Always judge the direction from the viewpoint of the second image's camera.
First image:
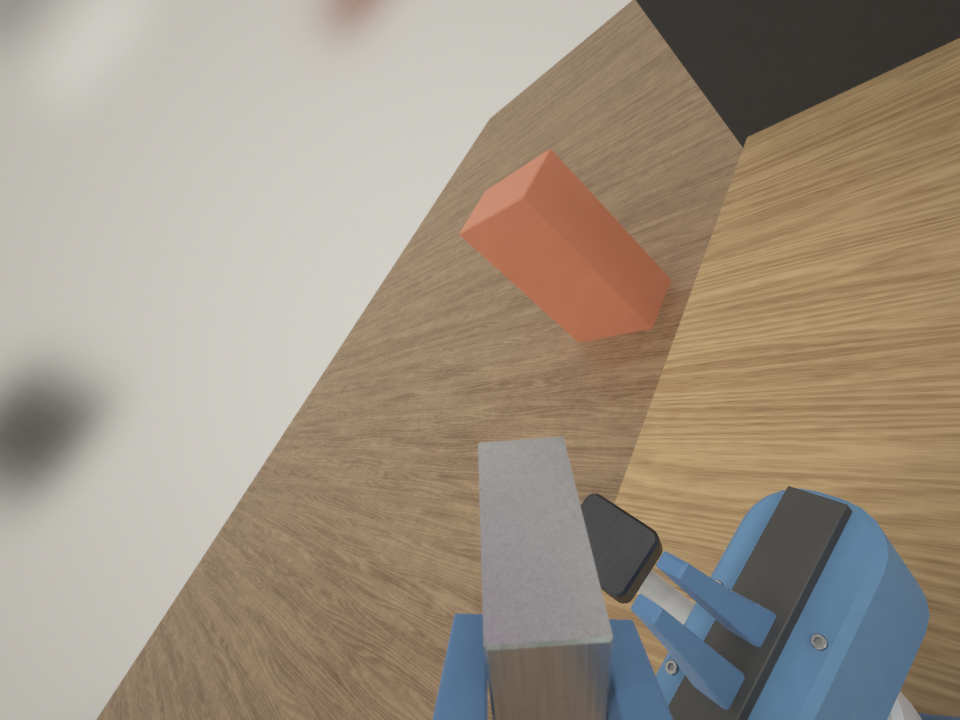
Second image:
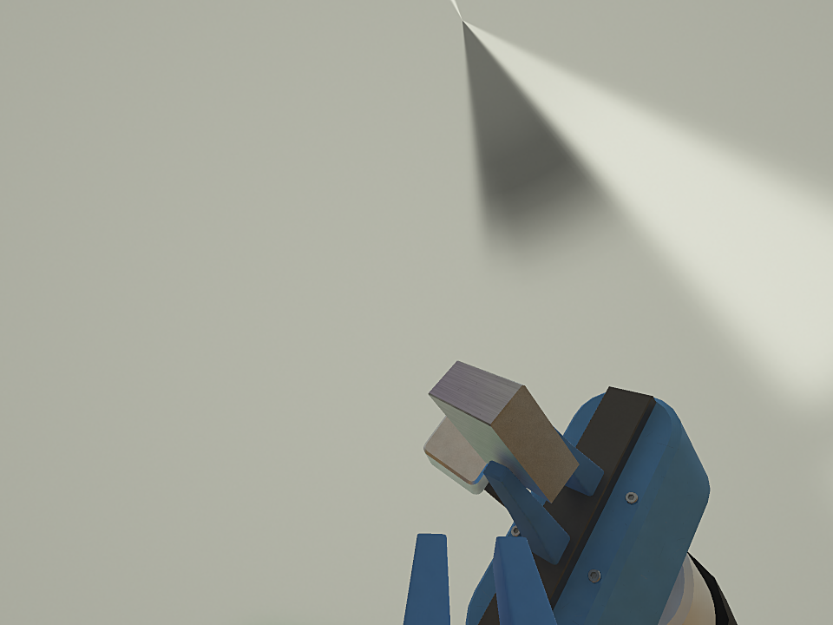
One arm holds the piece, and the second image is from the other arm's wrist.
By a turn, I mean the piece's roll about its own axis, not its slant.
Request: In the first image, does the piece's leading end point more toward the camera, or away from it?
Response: away

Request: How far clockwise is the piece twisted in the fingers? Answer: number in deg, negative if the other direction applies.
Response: 6

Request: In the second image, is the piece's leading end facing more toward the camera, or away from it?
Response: toward
